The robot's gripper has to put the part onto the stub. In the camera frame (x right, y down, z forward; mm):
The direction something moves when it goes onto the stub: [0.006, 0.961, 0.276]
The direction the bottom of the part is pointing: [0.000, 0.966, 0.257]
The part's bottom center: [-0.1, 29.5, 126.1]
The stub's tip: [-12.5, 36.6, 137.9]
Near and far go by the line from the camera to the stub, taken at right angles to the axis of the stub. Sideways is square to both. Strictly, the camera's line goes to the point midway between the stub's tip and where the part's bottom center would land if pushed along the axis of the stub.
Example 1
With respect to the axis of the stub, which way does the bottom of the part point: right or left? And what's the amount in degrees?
0°

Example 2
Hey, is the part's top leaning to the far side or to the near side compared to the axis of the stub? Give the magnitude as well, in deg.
1° to the far side

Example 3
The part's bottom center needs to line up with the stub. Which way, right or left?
Left

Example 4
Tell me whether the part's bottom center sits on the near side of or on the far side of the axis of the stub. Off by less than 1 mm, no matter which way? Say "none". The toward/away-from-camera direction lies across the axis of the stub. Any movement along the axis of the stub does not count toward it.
Near side
